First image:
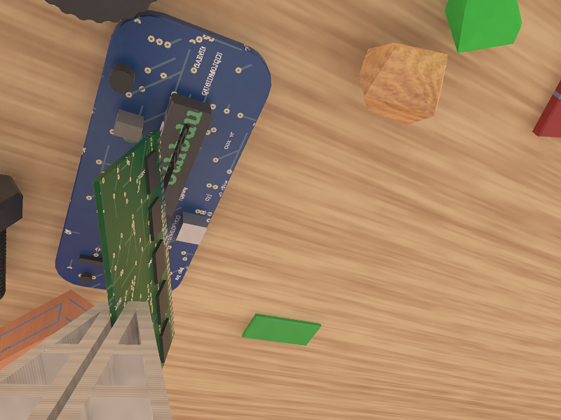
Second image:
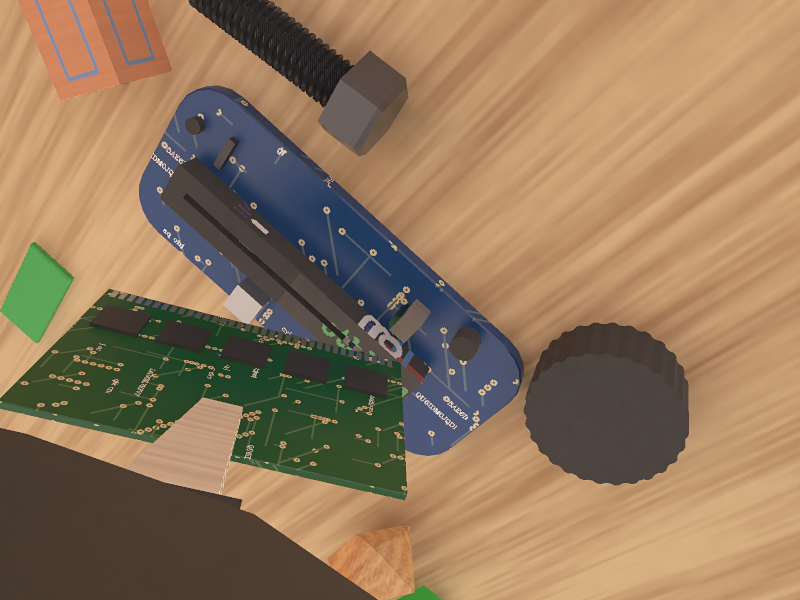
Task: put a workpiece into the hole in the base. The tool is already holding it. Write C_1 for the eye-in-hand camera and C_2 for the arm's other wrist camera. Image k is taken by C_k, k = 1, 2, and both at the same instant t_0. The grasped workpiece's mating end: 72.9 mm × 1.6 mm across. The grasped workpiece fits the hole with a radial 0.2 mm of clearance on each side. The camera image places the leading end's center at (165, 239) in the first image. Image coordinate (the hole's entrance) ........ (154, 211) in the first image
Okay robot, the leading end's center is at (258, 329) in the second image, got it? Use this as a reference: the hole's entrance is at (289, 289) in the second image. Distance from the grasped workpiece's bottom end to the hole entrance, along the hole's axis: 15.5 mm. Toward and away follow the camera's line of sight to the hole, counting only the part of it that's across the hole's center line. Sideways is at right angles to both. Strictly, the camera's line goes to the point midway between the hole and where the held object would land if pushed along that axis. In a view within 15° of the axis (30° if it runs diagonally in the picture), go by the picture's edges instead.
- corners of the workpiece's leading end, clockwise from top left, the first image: (155, 134), (160, 134), (174, 329), (169, 329)
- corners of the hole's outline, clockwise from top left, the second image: (189, 195), (391, 377), (387, 381), (186, 200)
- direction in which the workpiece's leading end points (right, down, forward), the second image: [-0.02, -0.39, 0.92]

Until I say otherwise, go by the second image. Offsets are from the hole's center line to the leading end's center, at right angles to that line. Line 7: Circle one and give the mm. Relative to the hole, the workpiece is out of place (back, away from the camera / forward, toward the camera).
Back, away from the camera, 3.1 mm

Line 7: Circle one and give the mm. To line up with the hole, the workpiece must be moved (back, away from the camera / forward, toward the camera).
Forward, toward the camera, 3.1 mm

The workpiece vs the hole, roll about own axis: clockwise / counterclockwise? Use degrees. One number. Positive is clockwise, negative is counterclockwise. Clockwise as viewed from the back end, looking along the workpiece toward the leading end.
-22

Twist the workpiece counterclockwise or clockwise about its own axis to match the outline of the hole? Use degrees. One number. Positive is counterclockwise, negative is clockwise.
-22
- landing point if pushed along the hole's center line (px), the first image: (165, 209)
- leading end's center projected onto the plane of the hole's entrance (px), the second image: (288, 301)
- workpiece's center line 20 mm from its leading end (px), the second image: (243, 367)

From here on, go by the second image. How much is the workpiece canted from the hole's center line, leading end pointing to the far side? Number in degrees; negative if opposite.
19

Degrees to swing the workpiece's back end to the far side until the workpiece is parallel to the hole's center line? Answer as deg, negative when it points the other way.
19
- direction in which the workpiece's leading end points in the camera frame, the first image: [0.00, -0.36, 0.93]
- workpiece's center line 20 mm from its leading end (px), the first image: (150, 268)
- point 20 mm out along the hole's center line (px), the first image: (153, 250)

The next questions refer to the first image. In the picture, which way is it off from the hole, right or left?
right

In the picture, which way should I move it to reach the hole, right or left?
left
